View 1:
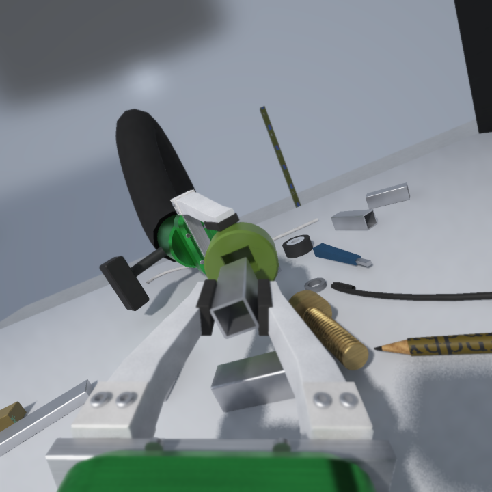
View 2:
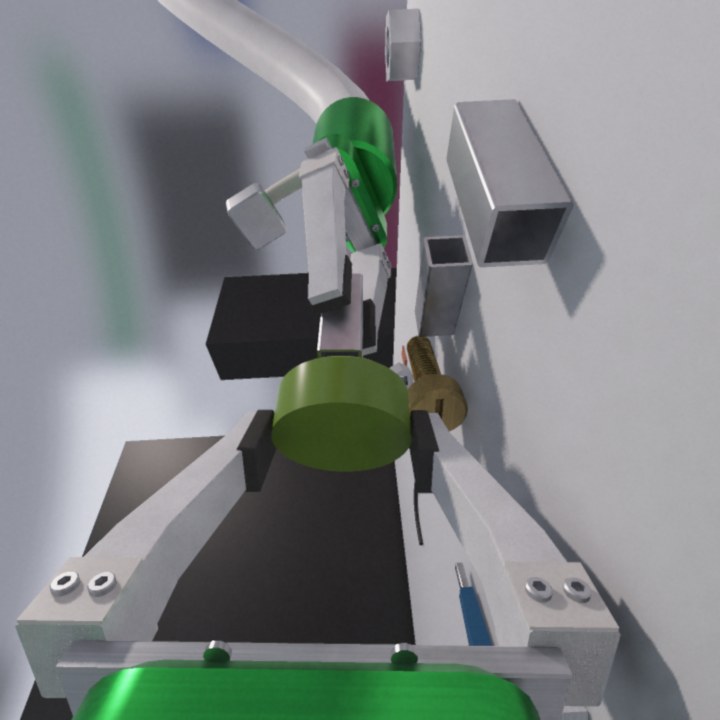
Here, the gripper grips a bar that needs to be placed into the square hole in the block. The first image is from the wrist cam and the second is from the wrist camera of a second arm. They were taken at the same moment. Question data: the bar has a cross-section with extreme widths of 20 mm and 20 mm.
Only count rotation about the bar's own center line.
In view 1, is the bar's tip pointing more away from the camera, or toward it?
away

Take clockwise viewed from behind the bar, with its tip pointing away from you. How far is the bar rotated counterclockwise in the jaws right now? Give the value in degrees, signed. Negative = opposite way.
+23
